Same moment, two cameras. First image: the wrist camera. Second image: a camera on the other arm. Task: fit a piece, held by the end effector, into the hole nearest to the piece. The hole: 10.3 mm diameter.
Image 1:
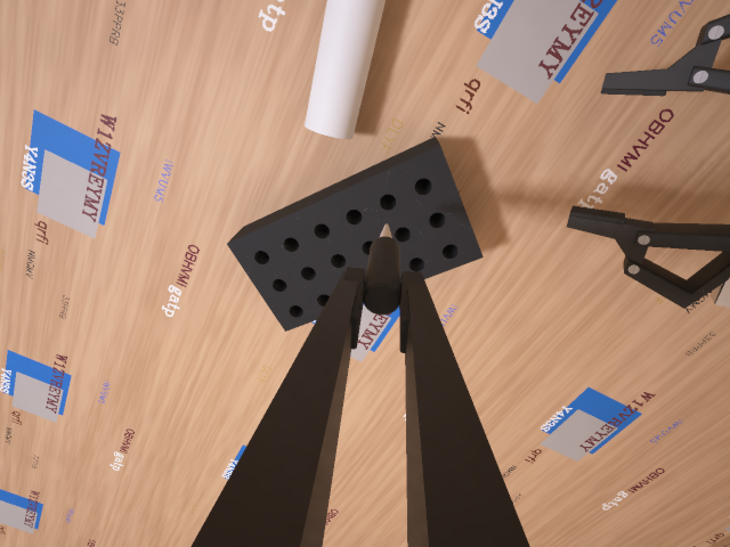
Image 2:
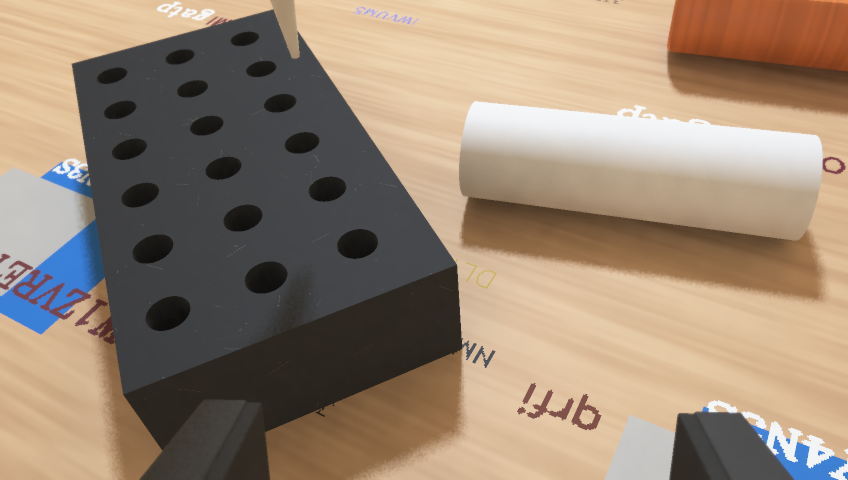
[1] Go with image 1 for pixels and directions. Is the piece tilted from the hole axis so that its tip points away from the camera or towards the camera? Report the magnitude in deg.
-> 0 deg

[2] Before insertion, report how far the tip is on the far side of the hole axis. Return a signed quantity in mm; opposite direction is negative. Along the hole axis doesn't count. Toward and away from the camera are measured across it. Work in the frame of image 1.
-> 0.2
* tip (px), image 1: [386, 225]
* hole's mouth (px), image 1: [387, 202]
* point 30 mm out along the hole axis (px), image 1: [386, 218]
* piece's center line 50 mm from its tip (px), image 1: [383, 266]
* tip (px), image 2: [295, 56]
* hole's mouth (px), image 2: [327, 188]
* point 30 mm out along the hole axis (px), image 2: [305, 94]
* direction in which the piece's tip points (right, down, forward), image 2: [0.07, 0.71, 0.70]
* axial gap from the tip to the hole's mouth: 40.3 mm
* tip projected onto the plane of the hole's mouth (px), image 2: [326, 189]
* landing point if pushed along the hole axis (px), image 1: [388, 202]
